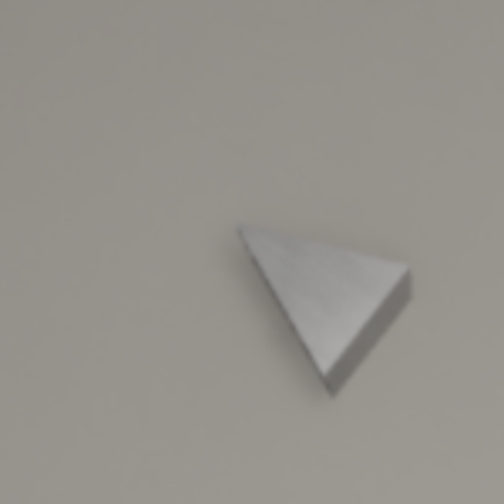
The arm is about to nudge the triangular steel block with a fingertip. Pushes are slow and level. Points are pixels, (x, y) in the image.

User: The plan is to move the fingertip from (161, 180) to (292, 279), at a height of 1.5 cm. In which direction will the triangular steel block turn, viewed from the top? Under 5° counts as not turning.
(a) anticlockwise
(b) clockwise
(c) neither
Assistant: c
